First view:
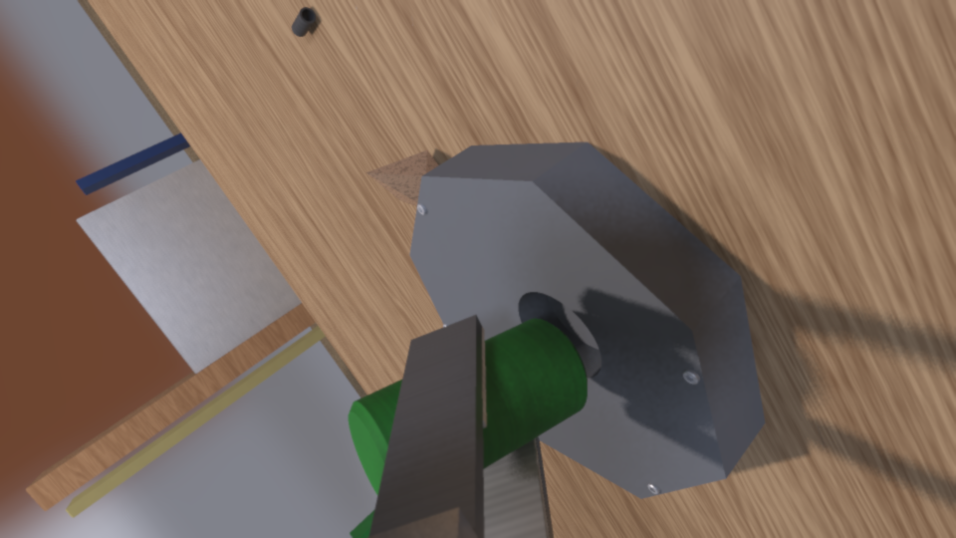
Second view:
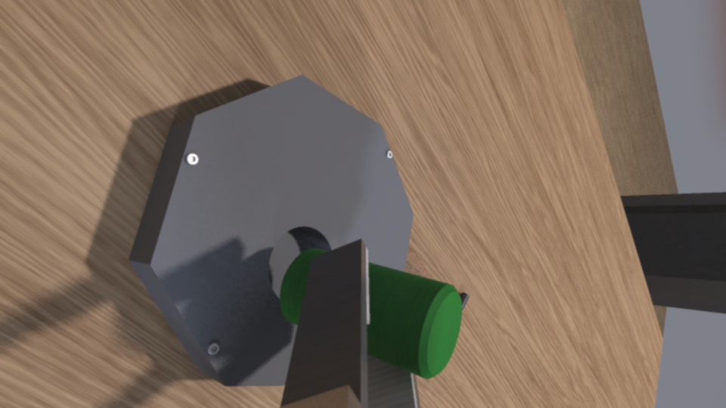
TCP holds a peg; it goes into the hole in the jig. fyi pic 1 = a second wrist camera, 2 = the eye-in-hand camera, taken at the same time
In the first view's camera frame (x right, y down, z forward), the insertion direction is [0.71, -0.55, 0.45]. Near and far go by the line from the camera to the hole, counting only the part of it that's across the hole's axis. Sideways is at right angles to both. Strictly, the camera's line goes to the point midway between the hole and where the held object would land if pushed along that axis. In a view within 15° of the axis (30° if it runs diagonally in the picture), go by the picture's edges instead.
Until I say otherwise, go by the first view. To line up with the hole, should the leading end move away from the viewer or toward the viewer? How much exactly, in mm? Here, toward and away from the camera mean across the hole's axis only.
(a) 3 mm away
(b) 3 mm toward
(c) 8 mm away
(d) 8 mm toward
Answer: c
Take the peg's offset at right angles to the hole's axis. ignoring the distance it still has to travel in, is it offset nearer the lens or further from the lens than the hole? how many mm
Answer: nearer the lens, 8 mm
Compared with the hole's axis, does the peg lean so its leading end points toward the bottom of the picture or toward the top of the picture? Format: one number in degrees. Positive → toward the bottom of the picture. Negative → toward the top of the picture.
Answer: 13
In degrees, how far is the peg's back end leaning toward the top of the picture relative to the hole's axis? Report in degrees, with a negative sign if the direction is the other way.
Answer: 13
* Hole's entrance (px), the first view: [557, 335]
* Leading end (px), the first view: [555, 363]
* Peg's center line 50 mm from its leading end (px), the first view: [416, 437]
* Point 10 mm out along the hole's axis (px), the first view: [538, 354]
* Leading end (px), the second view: [304, 284]
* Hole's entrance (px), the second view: [303, 266]
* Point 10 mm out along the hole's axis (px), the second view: [317, 267]
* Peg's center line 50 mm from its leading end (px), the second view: [410, 320]
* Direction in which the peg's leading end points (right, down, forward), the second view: [-0.82, -0.14, 0.55]
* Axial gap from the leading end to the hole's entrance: 12 mm
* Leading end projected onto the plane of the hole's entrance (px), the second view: [288, 281]
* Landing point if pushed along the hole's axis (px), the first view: [579, 340]
